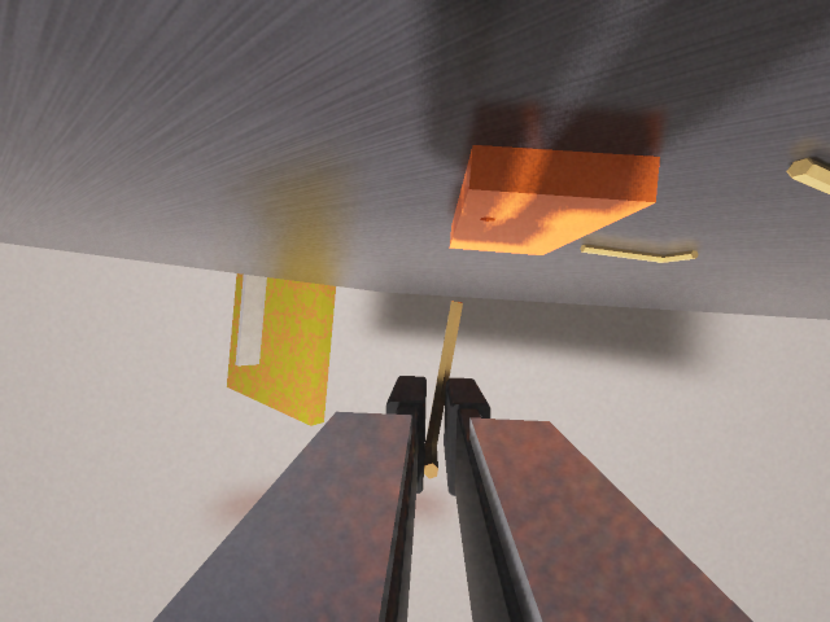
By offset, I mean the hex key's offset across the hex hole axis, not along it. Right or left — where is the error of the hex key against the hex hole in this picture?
Left
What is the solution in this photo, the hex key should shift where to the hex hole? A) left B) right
B
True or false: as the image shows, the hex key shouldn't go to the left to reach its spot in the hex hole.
True
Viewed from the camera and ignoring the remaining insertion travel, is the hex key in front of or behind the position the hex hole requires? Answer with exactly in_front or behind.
behind
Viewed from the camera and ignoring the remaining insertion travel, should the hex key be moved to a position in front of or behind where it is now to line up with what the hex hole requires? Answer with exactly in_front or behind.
in_front
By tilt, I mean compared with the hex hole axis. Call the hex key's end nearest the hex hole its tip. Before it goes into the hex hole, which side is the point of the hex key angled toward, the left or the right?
It's angled toward the right.
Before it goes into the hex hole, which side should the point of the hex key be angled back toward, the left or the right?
It should be angled back toward the left.
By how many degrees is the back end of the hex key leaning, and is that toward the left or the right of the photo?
5.1°, toward the left.
